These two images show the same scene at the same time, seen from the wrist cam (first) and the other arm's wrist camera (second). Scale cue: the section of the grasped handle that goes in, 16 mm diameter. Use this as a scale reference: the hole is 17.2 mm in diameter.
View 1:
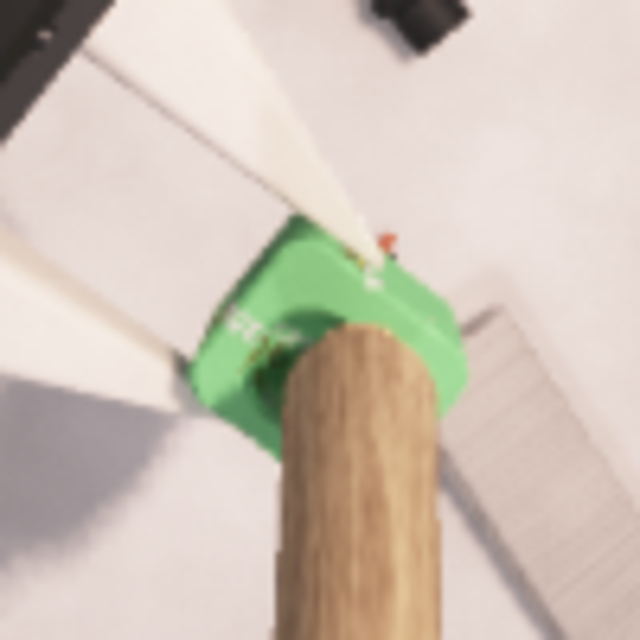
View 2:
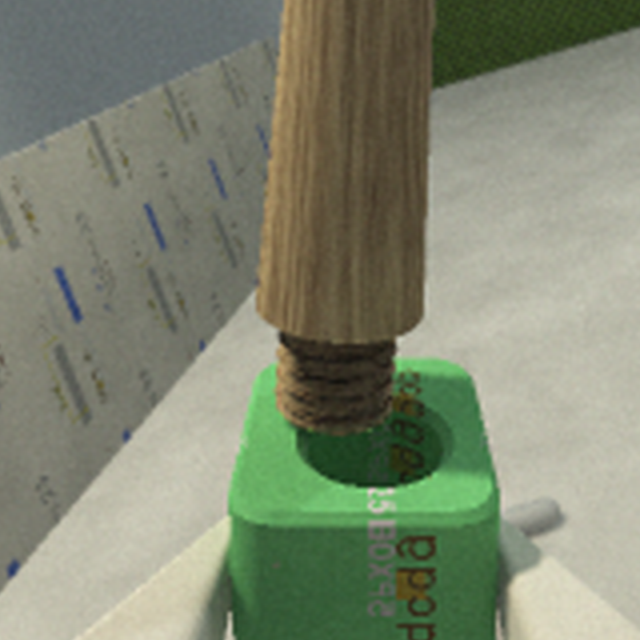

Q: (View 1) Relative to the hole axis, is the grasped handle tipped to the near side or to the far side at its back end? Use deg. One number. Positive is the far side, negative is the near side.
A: +4
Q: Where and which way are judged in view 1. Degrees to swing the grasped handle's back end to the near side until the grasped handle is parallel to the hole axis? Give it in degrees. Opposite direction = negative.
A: +4
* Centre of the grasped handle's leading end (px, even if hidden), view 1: (361, 369)
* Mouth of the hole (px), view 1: (307, 370)
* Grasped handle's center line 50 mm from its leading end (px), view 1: (358, 523)
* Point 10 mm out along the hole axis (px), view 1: (304, 390)
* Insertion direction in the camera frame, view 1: [0.01, -0.07, 1.00]
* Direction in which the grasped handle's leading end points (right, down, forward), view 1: [0.02, -0.14, 0.99]
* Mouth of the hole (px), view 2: (374, 437)
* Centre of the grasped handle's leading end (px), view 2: (333, 405)
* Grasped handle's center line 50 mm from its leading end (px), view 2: (357, 27)
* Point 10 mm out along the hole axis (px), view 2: (374, 363)
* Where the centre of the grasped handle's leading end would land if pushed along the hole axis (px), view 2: (333, 410)
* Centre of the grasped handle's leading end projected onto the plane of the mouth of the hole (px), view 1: (360, 368)
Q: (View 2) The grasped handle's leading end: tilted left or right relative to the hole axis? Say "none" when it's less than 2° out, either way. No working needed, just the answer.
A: Left
